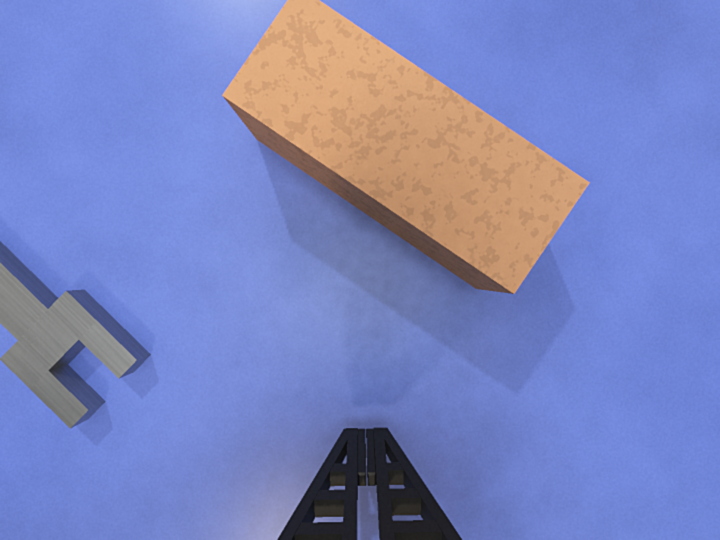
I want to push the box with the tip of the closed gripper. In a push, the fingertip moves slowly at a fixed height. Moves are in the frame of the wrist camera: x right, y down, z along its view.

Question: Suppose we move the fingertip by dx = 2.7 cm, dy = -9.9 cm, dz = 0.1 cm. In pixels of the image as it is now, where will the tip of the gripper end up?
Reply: (449, 124)

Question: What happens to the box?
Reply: It slides, and turns counterclockwise by about 45° (seen from above).
